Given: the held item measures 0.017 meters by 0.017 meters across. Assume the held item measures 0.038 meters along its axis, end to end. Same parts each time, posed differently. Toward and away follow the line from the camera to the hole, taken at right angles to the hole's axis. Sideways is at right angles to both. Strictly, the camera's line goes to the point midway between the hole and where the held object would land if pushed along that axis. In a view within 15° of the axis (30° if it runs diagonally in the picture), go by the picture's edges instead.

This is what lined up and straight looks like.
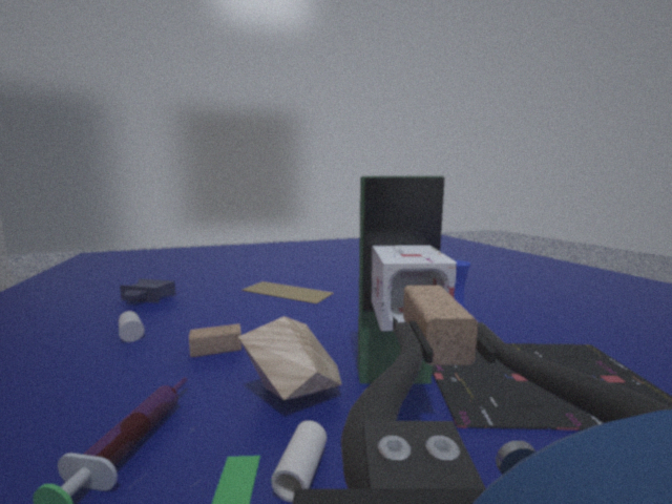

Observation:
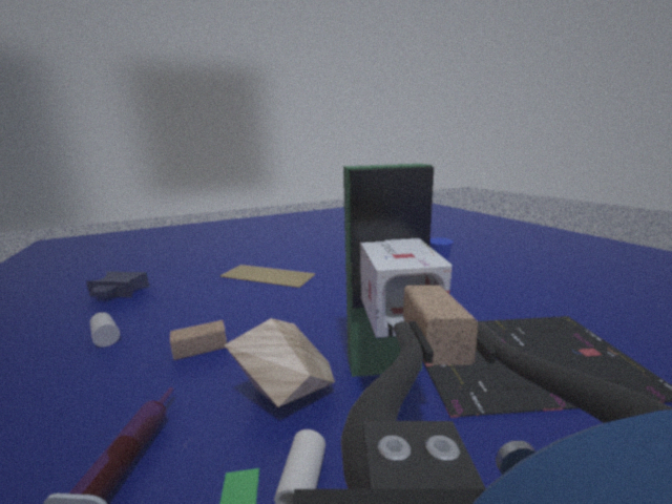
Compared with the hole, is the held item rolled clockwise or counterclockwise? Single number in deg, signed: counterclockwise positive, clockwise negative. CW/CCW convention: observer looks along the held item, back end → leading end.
-2
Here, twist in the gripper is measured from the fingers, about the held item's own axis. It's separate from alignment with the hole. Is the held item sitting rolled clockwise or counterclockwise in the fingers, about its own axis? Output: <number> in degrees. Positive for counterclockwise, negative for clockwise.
0
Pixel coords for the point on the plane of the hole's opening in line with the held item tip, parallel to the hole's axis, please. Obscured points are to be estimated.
(420, 300)
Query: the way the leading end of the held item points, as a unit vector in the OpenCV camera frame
[0.00, -0.19, 0.98]
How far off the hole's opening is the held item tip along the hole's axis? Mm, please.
2.9 mm

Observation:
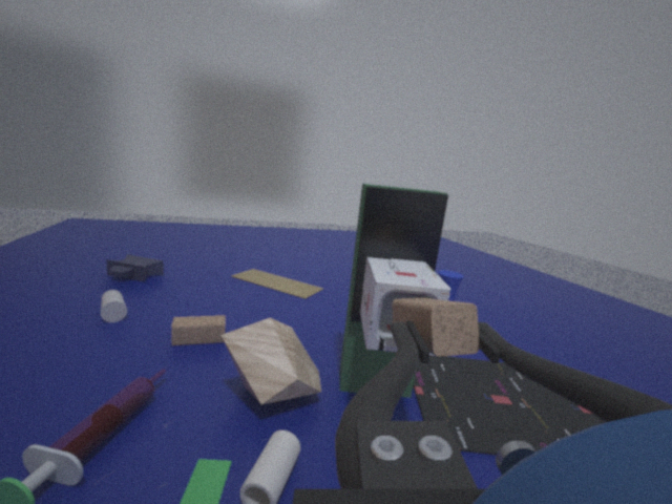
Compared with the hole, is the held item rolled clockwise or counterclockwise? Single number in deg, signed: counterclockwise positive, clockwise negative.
6
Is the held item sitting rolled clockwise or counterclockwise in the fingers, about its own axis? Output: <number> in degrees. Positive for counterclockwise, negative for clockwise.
2
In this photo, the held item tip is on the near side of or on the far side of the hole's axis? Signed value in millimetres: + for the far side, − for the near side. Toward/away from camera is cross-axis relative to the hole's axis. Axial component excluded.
-2.4
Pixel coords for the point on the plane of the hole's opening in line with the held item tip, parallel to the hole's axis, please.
(408, 314)
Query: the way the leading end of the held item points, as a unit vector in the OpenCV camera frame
[-0.18, 0.09, 0.98]
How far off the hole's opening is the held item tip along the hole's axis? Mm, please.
4.0 mm

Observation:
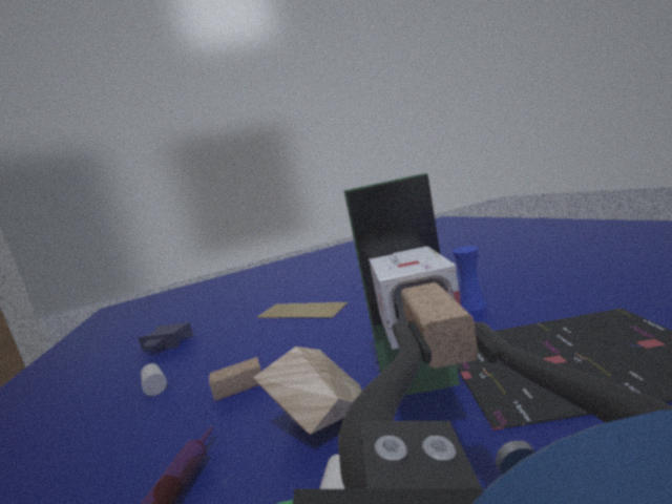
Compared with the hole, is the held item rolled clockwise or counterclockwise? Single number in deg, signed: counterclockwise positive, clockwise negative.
0
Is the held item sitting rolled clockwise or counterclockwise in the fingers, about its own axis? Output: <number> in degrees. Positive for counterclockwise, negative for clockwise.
12
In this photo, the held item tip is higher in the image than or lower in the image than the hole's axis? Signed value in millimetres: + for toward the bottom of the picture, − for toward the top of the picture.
-2.3
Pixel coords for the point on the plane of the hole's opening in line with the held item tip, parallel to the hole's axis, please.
(422, 303)
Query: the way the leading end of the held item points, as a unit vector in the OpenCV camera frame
[0.00, -0.19, 0.98]
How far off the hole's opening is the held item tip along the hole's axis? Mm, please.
0.2 mm

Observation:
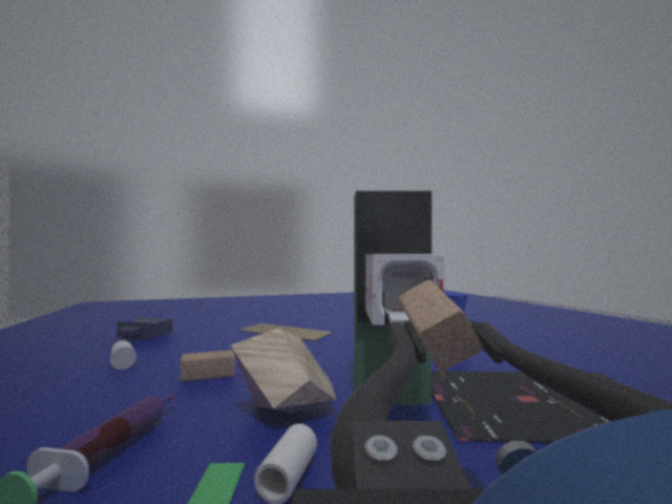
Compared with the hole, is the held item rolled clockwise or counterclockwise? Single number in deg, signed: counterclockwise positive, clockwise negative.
31
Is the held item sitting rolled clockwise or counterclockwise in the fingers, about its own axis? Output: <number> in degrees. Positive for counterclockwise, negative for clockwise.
31
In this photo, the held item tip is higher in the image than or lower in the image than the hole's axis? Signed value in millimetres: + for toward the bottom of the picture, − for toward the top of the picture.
5.0
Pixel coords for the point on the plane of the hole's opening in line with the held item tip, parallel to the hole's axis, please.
(416, 300)
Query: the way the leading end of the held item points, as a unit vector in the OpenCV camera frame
[0.00, -0.19, 0.98]
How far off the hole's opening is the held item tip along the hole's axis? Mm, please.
Can't tell exactly when looking along the axis: about 0 to 17 mm. A look from the side would settle it.
